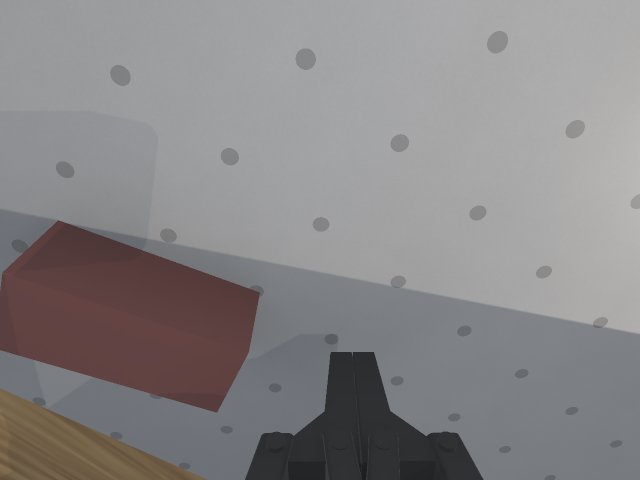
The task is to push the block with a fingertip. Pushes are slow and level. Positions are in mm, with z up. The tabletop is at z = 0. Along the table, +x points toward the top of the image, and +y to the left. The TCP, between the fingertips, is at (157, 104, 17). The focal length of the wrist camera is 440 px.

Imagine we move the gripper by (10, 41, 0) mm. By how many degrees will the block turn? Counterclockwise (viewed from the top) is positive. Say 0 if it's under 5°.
0

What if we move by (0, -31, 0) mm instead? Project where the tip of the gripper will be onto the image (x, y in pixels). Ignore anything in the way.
(451, 374)

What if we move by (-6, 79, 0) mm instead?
(101, 387)
